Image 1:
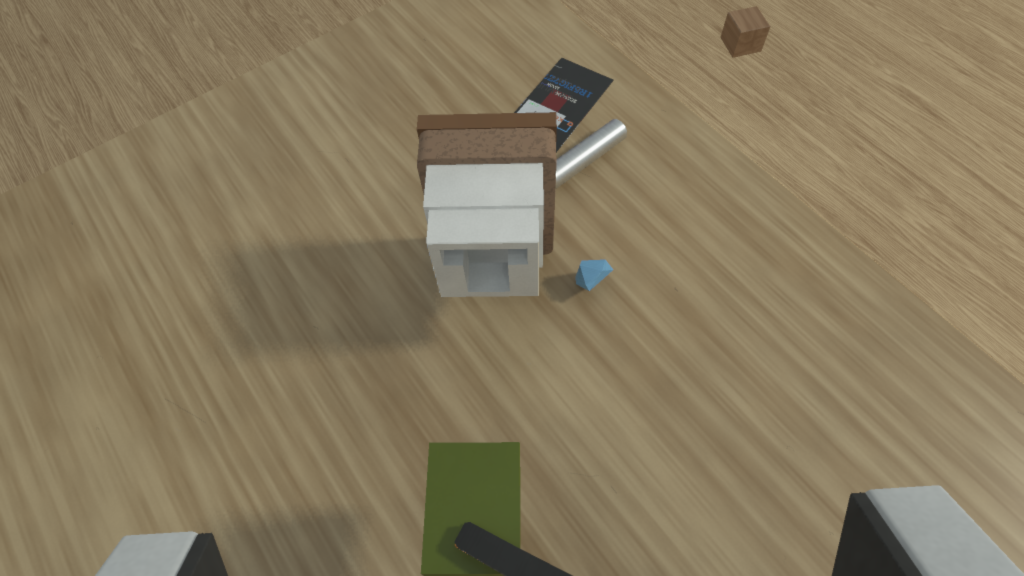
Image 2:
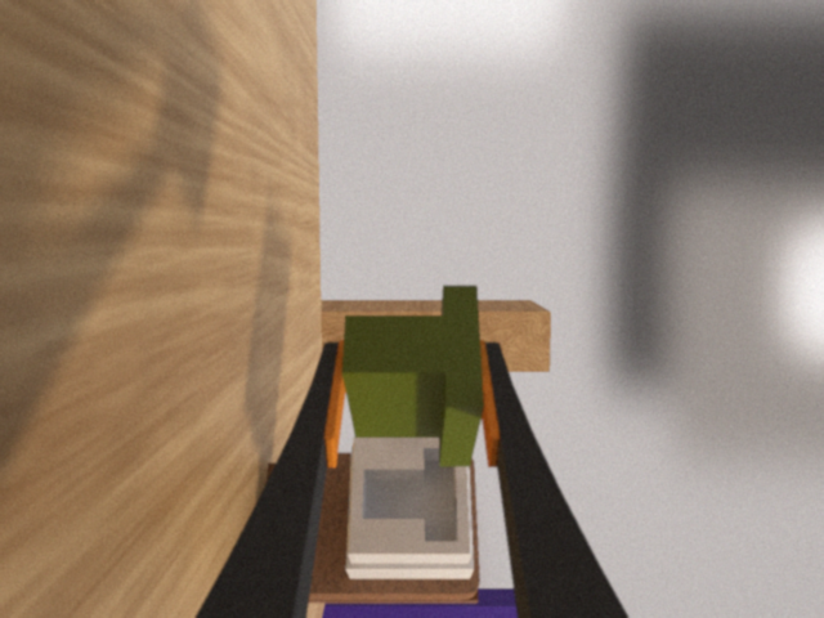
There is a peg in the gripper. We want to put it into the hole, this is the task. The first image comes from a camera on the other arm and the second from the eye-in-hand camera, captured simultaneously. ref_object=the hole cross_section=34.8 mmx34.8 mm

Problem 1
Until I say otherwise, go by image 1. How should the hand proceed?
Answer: It's lined up and straight, so push it straight in.
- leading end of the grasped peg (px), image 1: x=477, y=454
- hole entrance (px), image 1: x=486, y=271
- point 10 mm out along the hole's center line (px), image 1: x=485, y=292
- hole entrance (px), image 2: x=409, y=493
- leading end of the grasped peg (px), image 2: x=411, y=412
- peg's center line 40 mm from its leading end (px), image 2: x=411, y=346
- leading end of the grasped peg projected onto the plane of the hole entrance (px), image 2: x=412, y=490
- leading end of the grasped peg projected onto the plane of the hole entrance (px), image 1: x=483, y=270
